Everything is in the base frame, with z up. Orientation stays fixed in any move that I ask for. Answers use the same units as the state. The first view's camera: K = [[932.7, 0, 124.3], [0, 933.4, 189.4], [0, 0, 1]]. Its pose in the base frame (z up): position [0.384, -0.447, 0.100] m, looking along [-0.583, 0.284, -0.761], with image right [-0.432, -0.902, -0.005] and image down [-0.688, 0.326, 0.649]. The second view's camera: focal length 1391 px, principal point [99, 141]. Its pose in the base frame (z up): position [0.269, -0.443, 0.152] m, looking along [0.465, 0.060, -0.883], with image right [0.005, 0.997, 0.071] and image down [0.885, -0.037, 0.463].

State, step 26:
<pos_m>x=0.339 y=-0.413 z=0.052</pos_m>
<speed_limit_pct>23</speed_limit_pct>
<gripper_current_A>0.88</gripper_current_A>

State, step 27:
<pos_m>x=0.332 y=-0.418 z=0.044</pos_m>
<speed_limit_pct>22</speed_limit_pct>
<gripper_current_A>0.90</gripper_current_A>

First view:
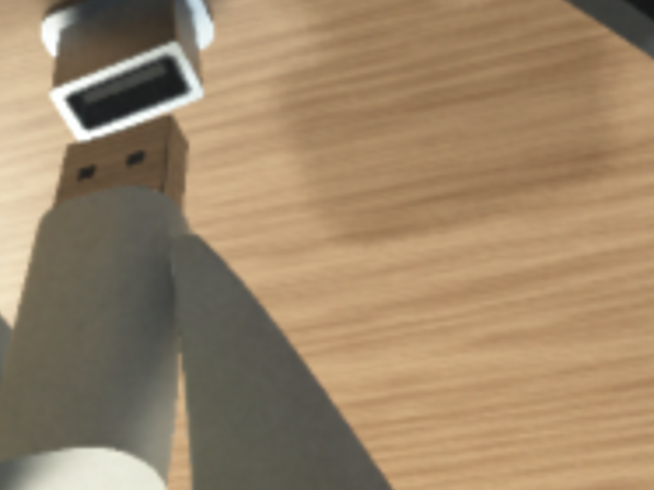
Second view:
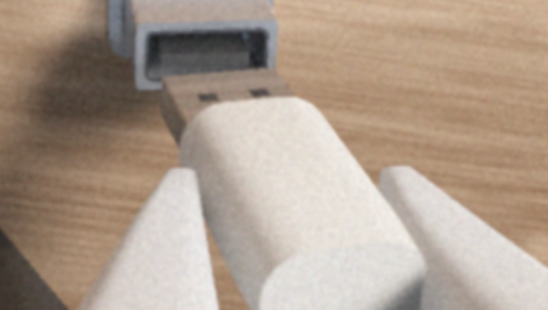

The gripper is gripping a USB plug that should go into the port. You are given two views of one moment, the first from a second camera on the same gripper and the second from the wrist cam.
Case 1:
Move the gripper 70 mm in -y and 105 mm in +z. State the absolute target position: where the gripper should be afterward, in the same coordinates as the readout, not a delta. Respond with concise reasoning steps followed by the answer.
Now at x=0.332 y=-0.418 z=0.044
Move by x=0.000 y=-0.070 z=0.105
x: 0.332 + 0.000 = 0.332
y: -0.418 - 0.070 = -0.488
z: 0.044 + 0.105 = 0.149
=> x=0.332 y=-0.488 z=0.149
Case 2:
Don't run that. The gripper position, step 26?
x=0.339 y=-0.413 z=0.052
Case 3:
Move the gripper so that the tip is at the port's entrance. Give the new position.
x=0.332 y=-0.418 z=0.035
